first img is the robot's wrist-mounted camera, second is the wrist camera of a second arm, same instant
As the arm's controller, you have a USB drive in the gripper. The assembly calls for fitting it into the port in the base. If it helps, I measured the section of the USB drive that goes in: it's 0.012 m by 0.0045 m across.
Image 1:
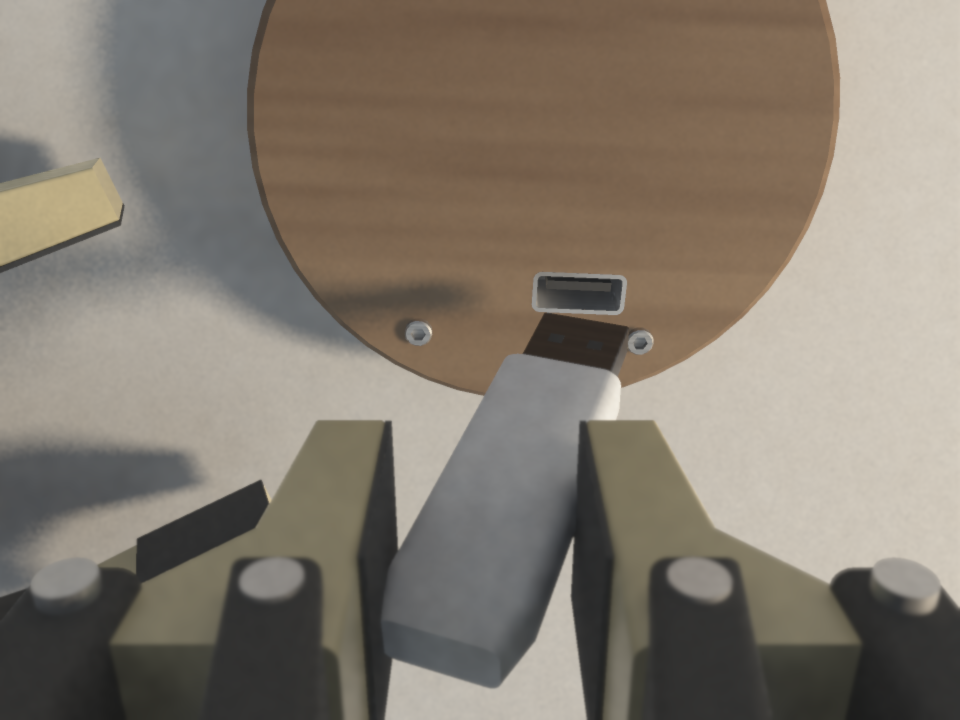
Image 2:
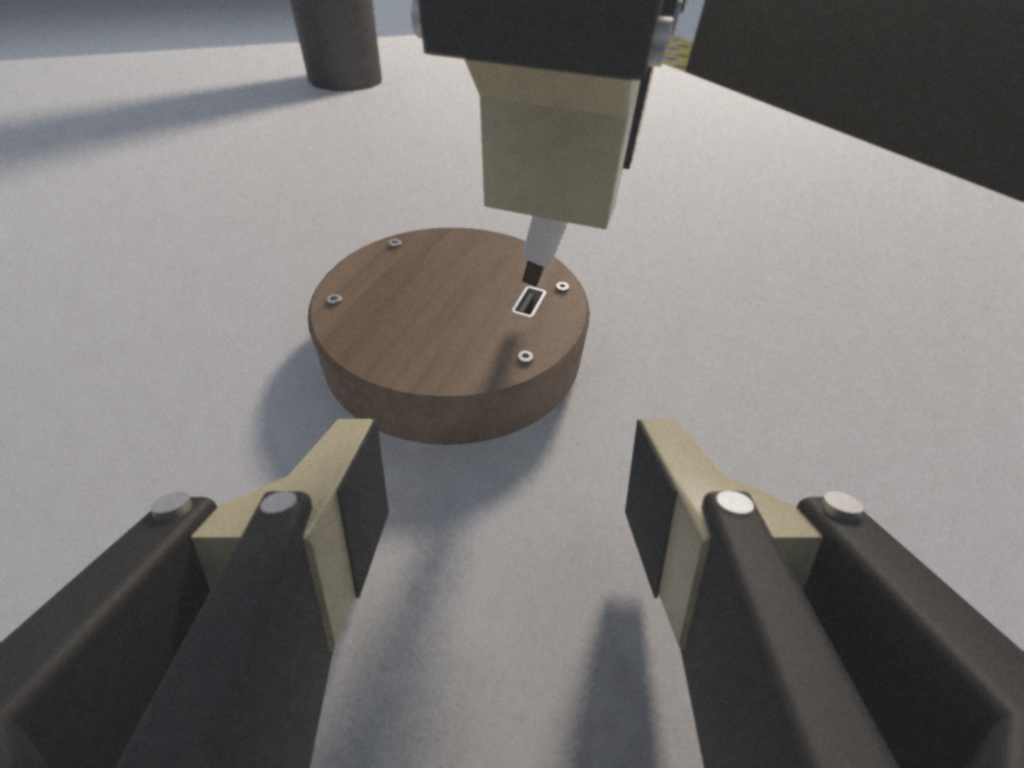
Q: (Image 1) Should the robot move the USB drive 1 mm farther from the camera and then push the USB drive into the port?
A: Not yet. That move goes the wrong way. Swing the USB drive's rear end 22° right and 6° closer to the camera, pivoting on its tip. Twist it 3° clockwise, as seen from its rear end. Shift the USB drive 1 mm closer to the camera. Then push it straight in.
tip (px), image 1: (585, 331)
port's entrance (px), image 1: (579, 293)
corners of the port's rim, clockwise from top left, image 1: (538, 275), (623, 279), (619, 311), (535, 307)
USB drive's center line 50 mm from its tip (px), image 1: (453, 620)
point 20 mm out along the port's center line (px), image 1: (593, 351)
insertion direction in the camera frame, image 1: [0.00, -0.43, 0.90]
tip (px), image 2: (535, 268)
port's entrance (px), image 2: (529, 301)
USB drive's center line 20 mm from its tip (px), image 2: (551, 220)
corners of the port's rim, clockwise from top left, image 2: (528, 287), (544, 291), (530, 315), (513, 310)
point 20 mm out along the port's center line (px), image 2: (535, 240)
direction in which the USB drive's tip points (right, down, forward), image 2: [-0.12, 0.34, 0.93]
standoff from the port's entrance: 12 mm
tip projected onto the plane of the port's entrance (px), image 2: (532, 302)
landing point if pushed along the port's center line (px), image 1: (578, 299)

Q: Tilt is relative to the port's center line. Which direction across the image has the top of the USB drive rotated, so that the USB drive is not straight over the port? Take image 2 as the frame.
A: Right

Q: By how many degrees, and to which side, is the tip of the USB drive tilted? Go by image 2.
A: 7° to the left
